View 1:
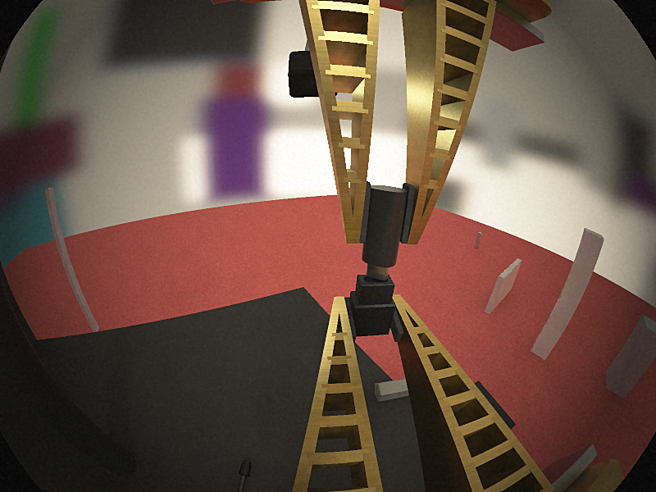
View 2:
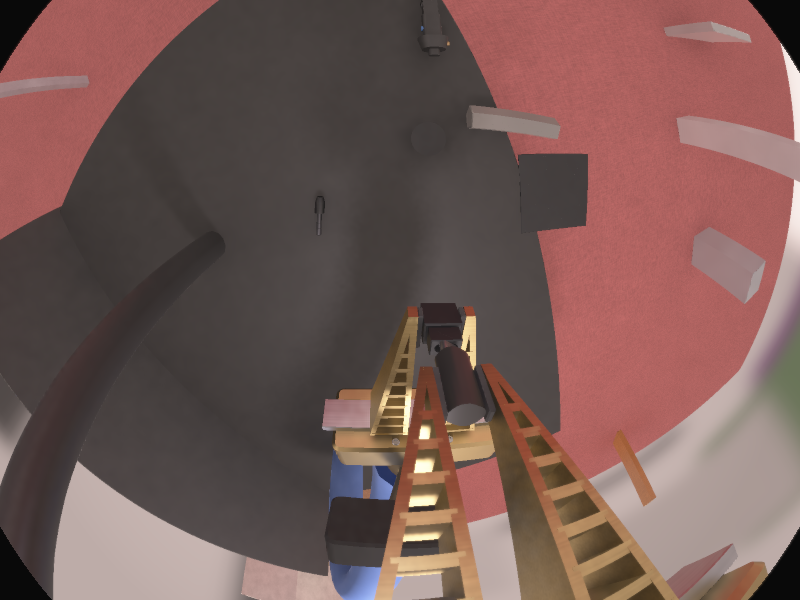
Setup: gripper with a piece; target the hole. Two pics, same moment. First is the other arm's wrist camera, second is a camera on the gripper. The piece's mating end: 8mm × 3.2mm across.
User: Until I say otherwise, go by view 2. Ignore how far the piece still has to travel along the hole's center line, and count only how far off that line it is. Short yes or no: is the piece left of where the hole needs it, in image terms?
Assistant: No

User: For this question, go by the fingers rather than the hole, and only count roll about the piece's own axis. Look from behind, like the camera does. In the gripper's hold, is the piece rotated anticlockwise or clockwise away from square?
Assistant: It's rotated clockwise by 32.0 degrees.

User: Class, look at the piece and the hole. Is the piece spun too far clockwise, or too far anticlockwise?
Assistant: clockwise

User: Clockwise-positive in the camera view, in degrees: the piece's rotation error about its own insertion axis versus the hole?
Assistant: 32.0°

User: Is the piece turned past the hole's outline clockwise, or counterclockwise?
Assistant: clockwise

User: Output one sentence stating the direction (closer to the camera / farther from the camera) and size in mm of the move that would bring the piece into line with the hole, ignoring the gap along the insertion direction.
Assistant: Move it 1.1 mm farther from the camera.

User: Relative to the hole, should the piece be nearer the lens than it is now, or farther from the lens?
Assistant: Farther

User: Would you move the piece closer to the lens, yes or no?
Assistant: No
